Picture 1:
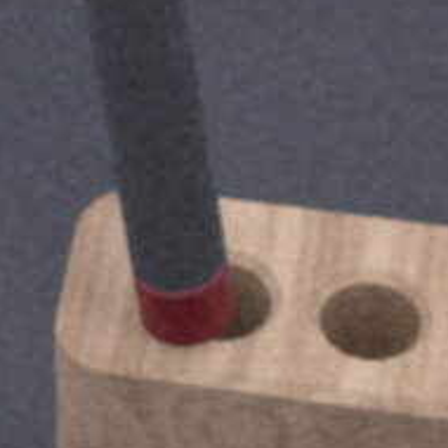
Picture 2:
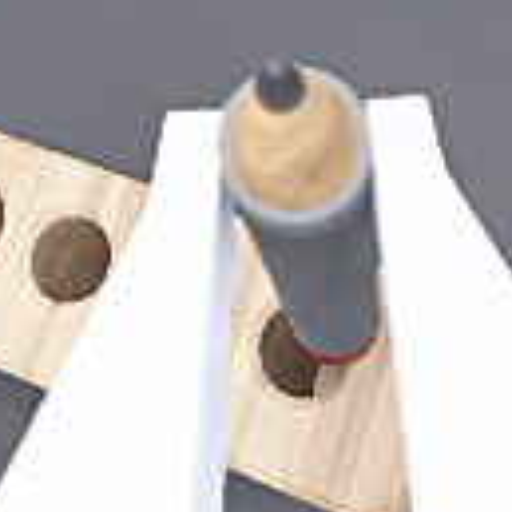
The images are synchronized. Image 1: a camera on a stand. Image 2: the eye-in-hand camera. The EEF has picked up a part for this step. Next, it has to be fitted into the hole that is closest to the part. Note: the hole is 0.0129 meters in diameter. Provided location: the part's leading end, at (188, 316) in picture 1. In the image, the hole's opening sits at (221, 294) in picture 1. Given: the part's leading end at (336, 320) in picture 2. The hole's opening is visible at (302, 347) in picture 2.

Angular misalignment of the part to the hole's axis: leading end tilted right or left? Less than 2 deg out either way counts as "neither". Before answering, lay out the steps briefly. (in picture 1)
Leading end at (188, 316)
50 mm back along its center line: (140, 31)
If it were straight, that would be at (197, 31)
The difference has a component of 57.6 px left
At about 8.67 px/mm, that's 57.6 / 8.67 = 6.6 mm
Its tail end leans asin(6.6 / 50) = 8° that way, so its leading end points right
Answer: Right
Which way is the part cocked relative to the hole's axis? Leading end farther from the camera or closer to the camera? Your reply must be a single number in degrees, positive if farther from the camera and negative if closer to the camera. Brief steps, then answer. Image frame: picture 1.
If it were straight, the part would be seen about 41° from end-on
It's seen about 42° from end-on
Its tail end leans 42 - 41 = 1° farther from the camera, so its leading end points closer to the camera
Answer: -1
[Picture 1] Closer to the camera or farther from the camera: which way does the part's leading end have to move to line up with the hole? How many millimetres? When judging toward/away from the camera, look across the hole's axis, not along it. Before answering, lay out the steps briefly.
Picture 1: leading end at (188, 316), hole at (221, 294)
Picture 2: leading end at (336, 320), hole at (302, 347)
Let g be the gap along the axis, d the offset away from picture 1's camera, and s the offset to the right in picture 1
s ≈ -4.0 mm
In picture 1 it looks -2.9 mm out along the axis: 0.66 g + 0.75 d + 0.01 s = -2.9
In picture 2 it looks -5.8 mm across the axis (down is positive): 0.9 d + 0.43 s = -5.8
Solving: g = 0.8 mm, d = -4.5 mm
Answer: Farther, 4.5 mm
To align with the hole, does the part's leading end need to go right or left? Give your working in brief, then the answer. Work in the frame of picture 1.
Leading end at (188, 316), hole at (221, 294)
Gap along the axis ≈ 0.8 mm
Pushed straight in, it lands at (188, 320)
Its miss has a component of 32.2 px left
Scale that way ≈ 7.98 px/mm
Offset = 32.2 / 7.98 = 4.0 mm
Answer: Right
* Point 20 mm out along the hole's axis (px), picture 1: (226, 186)
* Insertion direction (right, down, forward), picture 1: [0.02, 0.72, 0.69]
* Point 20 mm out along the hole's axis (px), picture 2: (272, 322)
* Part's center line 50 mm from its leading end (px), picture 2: (320, 252)
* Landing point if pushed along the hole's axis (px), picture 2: (337, 321)
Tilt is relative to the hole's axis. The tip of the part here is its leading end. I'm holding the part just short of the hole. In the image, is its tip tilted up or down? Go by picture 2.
Up
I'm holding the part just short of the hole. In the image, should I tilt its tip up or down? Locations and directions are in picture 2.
Down
